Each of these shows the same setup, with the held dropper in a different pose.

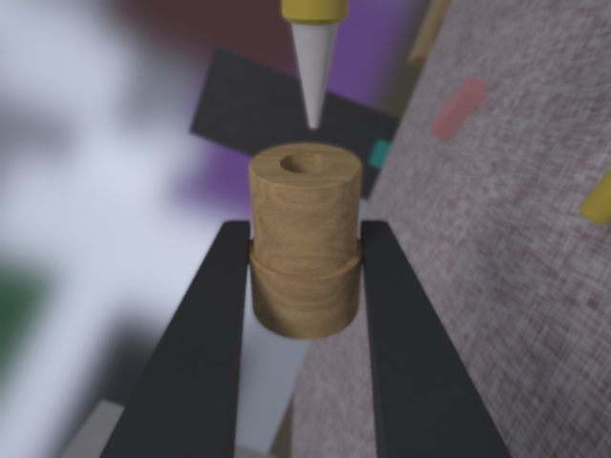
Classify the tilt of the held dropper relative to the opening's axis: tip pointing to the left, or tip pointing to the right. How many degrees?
0 degrees
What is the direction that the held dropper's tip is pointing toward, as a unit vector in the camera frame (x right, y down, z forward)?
[0.00, 0.86, 0.51]
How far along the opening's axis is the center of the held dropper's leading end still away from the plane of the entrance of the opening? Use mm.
8 mm

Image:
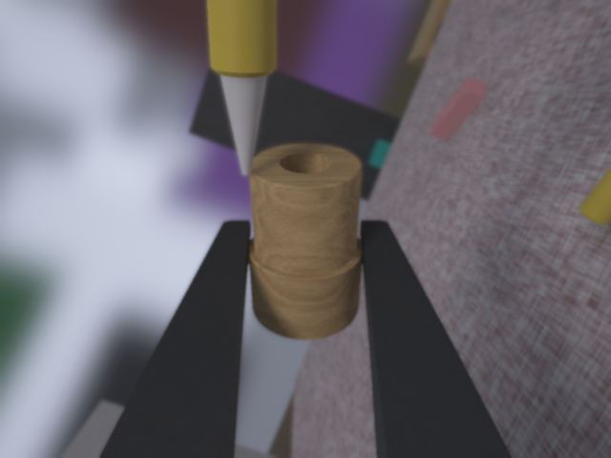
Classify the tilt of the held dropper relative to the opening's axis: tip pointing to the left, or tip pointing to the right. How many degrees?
left, 2 degrees
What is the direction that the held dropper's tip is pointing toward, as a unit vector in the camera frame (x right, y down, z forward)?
[-0.04, 0.88, 0.47]
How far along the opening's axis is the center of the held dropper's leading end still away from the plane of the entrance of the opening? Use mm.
0 mm

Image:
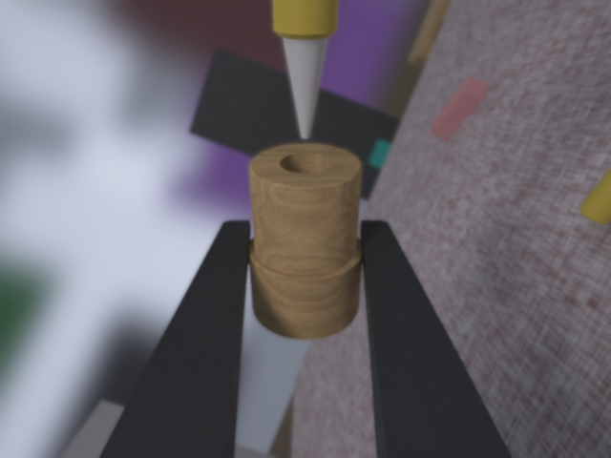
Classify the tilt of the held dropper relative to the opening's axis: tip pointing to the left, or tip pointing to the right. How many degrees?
0 degrees
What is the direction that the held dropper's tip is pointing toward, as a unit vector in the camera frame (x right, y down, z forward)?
[0.00, 0.86, 0.51]
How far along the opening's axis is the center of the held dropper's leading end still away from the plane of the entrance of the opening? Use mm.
6 mm

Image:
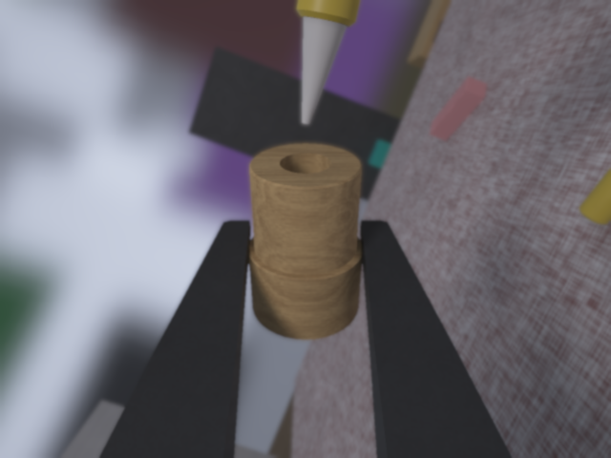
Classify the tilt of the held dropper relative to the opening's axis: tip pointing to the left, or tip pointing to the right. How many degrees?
left, 11 degrees
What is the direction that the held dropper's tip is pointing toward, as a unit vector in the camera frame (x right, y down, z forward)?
[-0.19, 0.92, 0.34]
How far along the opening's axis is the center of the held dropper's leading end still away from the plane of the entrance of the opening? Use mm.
8 mm

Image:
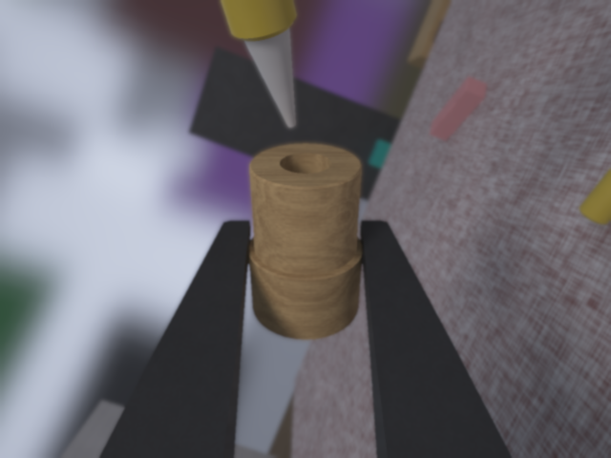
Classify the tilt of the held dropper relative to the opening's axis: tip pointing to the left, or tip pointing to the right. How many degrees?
right, 13 degrees
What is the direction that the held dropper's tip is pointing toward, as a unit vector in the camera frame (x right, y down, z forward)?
[0.21, 0.70, 0.68]
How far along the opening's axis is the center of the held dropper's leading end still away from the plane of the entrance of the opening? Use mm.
9 mm

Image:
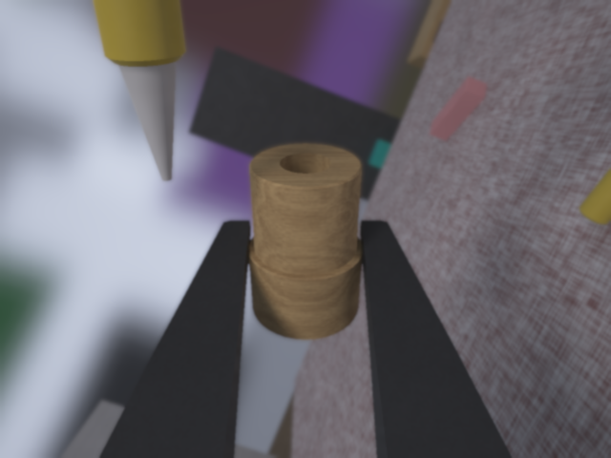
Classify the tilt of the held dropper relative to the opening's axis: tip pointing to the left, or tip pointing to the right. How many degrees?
0 degrees
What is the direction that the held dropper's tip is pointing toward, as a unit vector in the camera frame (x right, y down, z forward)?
[0.00, 0.86, 0.51]
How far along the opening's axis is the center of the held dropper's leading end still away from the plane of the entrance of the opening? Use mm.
5 mm

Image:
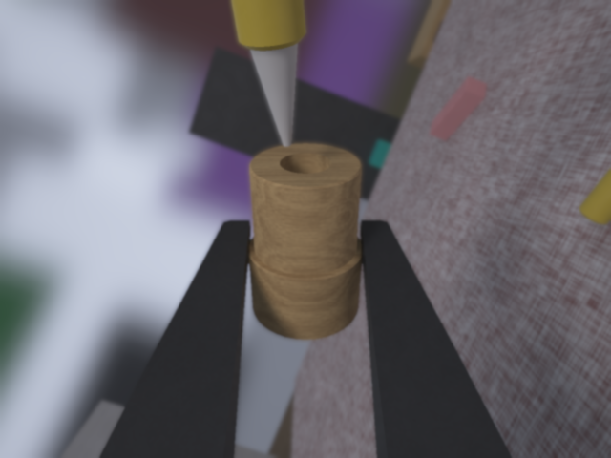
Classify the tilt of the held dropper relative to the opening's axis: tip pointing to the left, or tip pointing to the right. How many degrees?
right, 6 degrees
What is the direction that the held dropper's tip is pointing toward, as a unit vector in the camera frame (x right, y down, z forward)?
[0.10, 0.79, 0.60]
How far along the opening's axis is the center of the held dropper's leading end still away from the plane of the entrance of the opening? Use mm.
6 mm

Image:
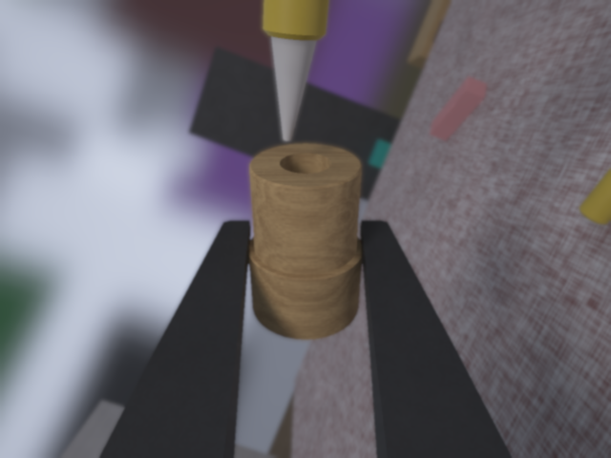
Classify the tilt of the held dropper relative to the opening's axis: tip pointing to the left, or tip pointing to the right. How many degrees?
left, 5 degrees
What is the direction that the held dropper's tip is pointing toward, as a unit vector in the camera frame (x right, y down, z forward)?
[-0.08, 0.88, 0.46]
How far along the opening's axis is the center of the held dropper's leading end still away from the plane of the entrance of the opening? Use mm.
6 mm
